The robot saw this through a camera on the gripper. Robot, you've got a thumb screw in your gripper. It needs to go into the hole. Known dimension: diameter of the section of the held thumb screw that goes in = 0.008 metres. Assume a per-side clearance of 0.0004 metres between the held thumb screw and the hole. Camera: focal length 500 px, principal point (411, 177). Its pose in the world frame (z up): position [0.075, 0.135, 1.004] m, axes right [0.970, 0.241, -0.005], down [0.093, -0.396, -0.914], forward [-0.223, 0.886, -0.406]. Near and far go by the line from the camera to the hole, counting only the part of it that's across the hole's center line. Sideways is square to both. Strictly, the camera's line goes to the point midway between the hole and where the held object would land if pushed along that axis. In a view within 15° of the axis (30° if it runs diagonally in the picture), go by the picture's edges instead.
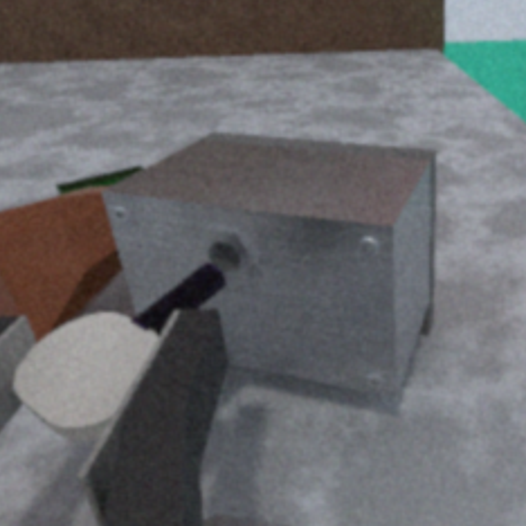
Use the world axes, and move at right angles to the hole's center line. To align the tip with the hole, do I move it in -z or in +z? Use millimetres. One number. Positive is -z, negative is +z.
-4
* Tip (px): (215, 274)
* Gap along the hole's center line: 2 mm
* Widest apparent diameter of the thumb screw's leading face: 31 px
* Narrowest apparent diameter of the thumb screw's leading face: 13 px
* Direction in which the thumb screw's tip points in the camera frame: [0.50, -0.49, 0.71]

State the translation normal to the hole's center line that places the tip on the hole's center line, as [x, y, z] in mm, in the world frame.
[1.4, 0.0, 3.7]
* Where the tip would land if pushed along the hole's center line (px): (221, 268)
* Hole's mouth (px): (224, 257)

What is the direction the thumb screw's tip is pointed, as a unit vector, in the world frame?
[0.29, 0.95, 0.16]

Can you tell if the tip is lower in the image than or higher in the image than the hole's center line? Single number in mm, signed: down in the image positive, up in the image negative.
2

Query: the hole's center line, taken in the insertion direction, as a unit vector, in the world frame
[0.00, 1.00, 0.00]

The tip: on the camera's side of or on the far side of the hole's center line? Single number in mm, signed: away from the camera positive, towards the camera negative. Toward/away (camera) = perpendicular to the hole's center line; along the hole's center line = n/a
4

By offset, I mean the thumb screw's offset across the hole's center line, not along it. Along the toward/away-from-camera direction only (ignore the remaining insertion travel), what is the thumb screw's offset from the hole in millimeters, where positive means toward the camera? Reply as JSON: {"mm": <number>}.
{"mm": -4}

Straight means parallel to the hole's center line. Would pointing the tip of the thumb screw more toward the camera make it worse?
Yes

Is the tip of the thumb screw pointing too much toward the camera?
Yes
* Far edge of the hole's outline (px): (214, 265)
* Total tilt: 19.0 degrees
